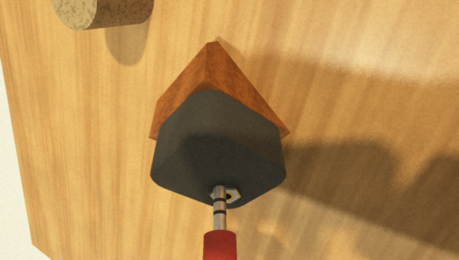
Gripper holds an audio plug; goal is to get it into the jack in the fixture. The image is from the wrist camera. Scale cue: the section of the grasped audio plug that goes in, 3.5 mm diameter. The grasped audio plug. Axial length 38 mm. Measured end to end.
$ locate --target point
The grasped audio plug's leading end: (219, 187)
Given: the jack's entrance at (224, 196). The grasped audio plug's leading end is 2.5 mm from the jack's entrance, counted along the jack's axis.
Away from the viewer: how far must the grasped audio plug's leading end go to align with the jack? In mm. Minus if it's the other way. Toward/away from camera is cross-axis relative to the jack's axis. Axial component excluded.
9.6
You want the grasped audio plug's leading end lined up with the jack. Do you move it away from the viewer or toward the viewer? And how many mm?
Away, 9.6 mm
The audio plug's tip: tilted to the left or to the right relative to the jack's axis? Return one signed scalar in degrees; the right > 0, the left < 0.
-1
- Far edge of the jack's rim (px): (224, 199)
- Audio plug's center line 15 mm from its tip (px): (219, 240)
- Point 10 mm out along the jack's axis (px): (224, 227)
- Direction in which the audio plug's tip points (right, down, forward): [-0.02, -0.75, 0.67]
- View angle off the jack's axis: 61°
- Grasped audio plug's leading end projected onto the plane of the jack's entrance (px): (219, 179)
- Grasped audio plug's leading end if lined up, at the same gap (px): (224, 203)
